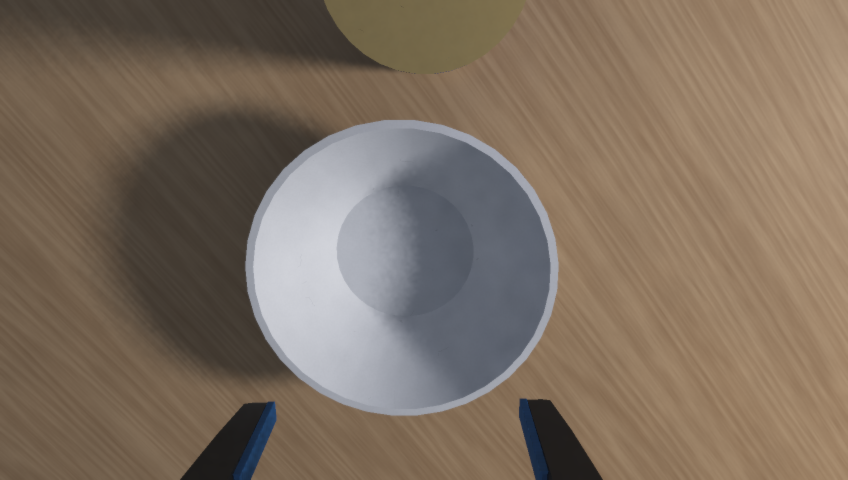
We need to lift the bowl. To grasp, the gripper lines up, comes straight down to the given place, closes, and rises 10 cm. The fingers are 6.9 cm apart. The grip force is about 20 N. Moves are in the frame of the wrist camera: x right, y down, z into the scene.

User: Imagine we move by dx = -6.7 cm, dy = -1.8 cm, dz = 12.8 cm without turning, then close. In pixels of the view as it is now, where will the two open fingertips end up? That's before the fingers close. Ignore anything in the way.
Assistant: (207, 299) and (344, 297)

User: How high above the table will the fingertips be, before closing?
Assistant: 1.4 cm

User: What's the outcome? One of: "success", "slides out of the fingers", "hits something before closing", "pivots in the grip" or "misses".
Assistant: pivots in the grip

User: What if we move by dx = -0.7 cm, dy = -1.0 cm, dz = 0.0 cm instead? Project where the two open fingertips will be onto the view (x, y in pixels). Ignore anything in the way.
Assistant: (253, 376) and (495, 373)

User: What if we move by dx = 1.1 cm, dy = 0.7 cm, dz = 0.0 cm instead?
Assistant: (316, 433) and (559, 430)

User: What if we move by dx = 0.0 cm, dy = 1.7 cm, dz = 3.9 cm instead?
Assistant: (304, 426) and (501, 424)

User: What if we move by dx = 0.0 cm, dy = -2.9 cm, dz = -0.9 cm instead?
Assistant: (268, 311) and (524, 307)

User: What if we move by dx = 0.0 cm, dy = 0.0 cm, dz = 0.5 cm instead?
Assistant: (280, 405) and (516, 402)

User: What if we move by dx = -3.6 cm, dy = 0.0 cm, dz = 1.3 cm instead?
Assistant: (168, 397) and (393, 395)

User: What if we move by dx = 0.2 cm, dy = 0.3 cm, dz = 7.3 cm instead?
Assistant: (326, 365) and (495, 363)
